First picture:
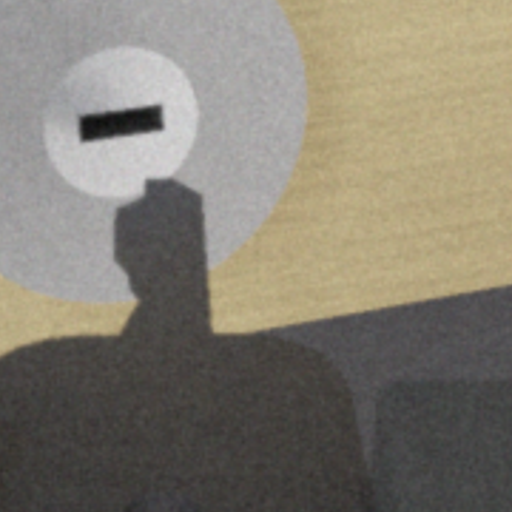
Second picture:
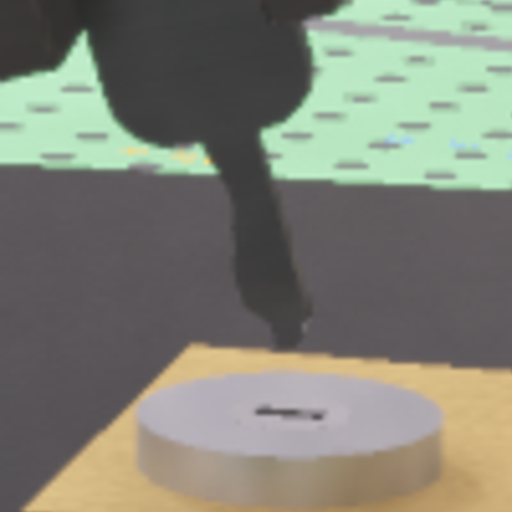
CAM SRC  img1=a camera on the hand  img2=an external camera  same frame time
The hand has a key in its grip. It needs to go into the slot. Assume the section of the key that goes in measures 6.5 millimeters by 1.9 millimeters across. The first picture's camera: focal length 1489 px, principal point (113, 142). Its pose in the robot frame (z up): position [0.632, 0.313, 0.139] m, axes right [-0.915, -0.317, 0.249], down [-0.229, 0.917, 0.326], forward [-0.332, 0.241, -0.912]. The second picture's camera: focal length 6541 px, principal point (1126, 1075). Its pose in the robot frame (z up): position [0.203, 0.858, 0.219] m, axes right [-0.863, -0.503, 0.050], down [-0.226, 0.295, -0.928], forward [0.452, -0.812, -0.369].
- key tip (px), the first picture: (157, 188)
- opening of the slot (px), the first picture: (121, 123)
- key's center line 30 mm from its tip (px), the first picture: (160, 424)
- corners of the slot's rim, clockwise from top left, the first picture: (77, 115), (163, 102), (164, 130), (79, 143)
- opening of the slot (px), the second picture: (290, 413)
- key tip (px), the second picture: (289, 346)
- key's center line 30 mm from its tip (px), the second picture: (204, 64)
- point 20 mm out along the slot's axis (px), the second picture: (291, 222)
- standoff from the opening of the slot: 8 mm
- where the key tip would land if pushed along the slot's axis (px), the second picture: (289, 421)
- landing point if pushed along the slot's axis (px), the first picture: (130, 154)
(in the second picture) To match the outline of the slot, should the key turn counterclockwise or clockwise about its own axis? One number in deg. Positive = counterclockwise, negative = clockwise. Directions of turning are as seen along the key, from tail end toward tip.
2
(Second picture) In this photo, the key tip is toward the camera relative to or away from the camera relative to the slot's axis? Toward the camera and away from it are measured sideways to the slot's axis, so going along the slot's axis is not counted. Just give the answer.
toward
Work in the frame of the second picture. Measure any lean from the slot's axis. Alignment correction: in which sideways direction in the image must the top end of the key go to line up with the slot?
Right
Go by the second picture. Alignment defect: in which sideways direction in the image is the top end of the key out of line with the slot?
Left
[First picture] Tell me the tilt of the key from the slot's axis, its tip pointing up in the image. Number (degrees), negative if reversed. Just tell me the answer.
5
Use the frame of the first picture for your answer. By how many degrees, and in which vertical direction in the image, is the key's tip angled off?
5° up
